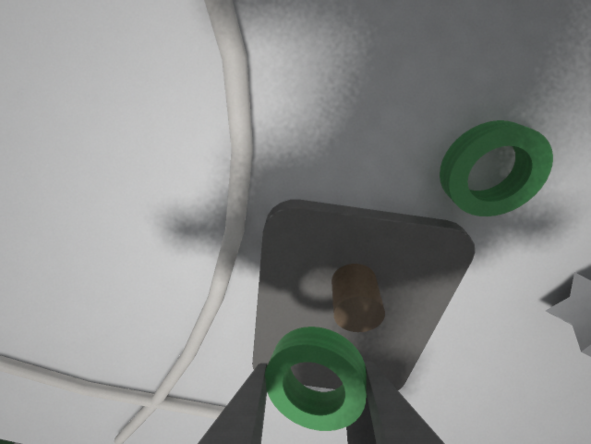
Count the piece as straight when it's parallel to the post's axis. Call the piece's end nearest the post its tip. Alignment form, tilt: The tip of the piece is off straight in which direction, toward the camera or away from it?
The tip is off straight by 16° away from the camera.

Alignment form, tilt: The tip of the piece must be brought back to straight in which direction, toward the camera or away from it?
The tip must be brought back 16° toward the camera.

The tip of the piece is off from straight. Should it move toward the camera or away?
toward

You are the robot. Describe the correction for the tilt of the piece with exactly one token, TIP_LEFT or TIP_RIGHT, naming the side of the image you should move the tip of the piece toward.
TIP_LEFT

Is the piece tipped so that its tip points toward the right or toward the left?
Its tip points toward the right.

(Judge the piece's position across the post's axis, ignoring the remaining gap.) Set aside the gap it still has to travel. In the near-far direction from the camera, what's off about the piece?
It's too far from the camera.

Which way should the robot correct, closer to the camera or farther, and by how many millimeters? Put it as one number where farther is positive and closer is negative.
-4 mm

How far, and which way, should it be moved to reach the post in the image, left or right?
14 mm right

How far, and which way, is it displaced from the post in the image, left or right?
14 mm left

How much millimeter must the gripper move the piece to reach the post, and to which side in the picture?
14 mm to the right
